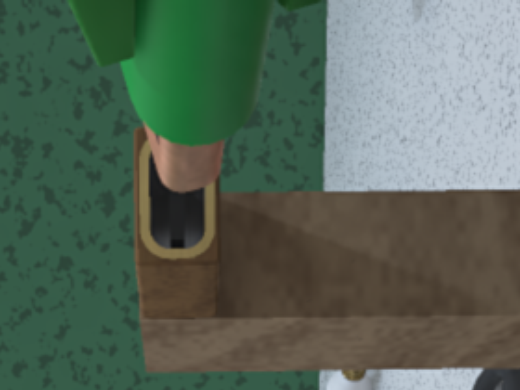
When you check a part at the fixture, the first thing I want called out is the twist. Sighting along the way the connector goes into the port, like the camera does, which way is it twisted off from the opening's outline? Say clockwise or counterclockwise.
counterclockwise
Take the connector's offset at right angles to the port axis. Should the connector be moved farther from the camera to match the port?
Yes
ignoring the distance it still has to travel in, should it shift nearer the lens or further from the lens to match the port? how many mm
further from the lens, 6.4 mm
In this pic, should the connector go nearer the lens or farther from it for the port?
Farther
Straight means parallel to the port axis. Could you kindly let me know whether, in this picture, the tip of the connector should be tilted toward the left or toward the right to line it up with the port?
The tip should be tilted toward the right.
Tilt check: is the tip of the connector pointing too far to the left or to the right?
left
